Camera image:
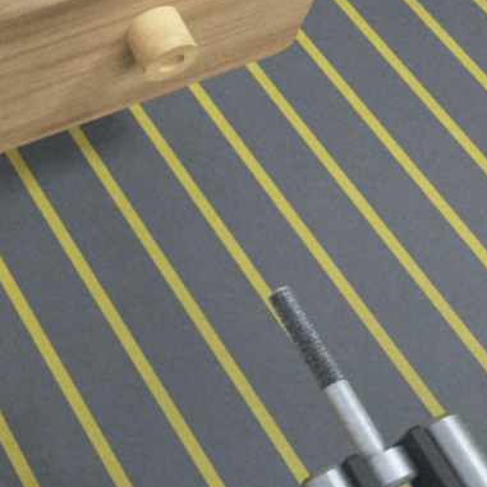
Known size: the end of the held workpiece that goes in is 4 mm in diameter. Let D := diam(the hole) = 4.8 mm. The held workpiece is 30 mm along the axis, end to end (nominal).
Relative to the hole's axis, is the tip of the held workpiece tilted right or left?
left
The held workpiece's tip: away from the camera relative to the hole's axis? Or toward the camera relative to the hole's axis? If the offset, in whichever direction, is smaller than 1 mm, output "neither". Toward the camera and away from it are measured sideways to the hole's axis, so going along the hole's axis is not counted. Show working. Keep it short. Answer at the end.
Tip at (278, 293), hole at (171, 63)
Gap along the axis ≈ 42.1 mm
Pushed straight in, it lands at (160, 71)
Its miss has a component of 1.4 px away from the camera
Scale that way ≈ 2.49 px/mm
Offset = 1.4 / 2.49 = 0.6 mm
Final answer: neither
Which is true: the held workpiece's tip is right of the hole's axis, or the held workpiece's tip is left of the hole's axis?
left
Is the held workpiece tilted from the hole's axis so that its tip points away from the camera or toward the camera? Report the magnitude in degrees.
8° away
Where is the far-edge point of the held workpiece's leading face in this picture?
(280, 296)
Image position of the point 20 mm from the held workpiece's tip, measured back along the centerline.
(352, 415)
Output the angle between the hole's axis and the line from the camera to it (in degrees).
65
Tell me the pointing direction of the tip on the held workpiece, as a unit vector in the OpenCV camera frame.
[-0.37, -0.75, 0.55]
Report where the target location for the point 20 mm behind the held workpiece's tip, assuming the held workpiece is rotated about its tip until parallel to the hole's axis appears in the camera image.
(346, 420)
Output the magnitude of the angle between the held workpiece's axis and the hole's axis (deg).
9
